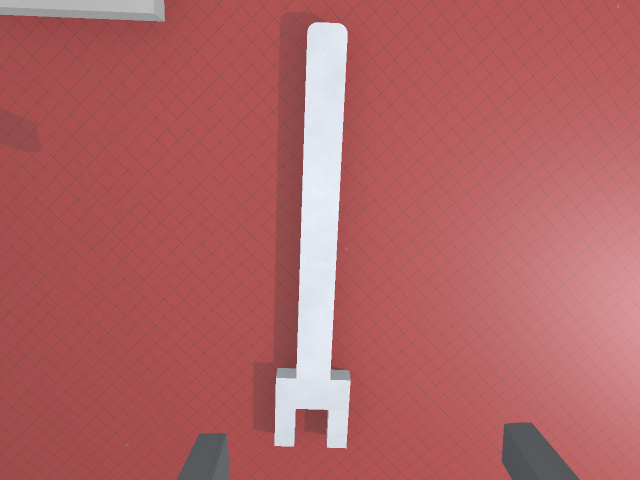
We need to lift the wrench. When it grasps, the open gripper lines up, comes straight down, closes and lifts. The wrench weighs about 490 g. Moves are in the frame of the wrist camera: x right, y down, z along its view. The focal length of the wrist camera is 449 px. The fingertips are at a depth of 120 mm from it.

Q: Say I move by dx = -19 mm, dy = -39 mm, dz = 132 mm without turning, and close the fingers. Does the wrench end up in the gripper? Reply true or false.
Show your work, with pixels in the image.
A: Open fingertips: (242, 271) and (372, 267)
Their height above the table: 6 mm
Way in: clear.
The fingers overlap it by 5 mm from their tips.
Width at the pads: 20 mm
Once gripped, the pads press on it head-on.
Weight: about 490 g
Center of mass: (317, 274), 3 mm horizontally from the middle of where it's gripped
The pads can hold that.
Answer: true
